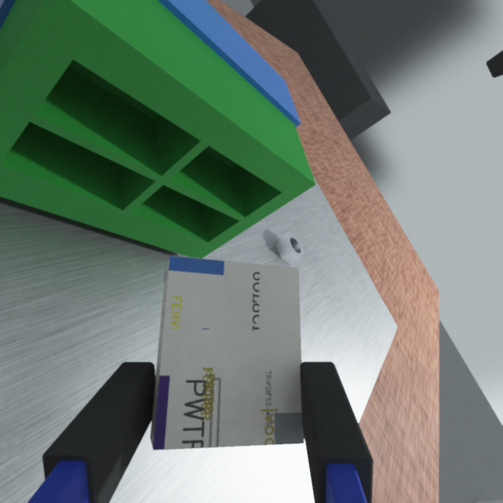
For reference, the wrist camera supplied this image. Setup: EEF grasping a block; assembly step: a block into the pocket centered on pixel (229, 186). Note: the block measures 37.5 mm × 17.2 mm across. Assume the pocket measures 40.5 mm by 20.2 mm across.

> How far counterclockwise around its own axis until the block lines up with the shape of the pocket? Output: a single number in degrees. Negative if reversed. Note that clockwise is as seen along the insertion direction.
-33

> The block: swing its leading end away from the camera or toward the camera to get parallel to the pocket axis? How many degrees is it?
Away, 10 degrees

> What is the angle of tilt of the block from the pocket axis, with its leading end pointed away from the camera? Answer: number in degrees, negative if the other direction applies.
-10

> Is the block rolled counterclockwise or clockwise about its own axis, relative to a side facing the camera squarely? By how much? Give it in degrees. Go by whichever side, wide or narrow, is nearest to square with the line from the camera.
Clockwise, 13 degrees

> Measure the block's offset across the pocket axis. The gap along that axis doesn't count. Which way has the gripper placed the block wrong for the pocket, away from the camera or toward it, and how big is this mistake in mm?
Toward the camera, 8.6 mm.

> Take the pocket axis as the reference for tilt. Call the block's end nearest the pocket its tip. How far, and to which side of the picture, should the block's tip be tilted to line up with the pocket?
12° to the left

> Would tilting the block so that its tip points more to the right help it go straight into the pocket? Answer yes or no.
no

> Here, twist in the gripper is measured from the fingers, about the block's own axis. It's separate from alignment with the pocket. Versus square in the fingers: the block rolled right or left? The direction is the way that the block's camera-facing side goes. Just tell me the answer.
Right

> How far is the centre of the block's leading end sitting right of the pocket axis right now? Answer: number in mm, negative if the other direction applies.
-5.2

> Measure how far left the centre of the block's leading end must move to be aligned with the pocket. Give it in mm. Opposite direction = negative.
-5.2
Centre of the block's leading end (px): (230, 269)
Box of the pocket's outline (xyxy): [169, 145, 282, 217]
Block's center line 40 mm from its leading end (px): (225, 413)
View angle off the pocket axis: 51 degrees
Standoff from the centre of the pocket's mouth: 38.4 mm
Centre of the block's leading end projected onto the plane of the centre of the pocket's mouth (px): (212, 174)
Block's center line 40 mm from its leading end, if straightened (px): (256, 409)
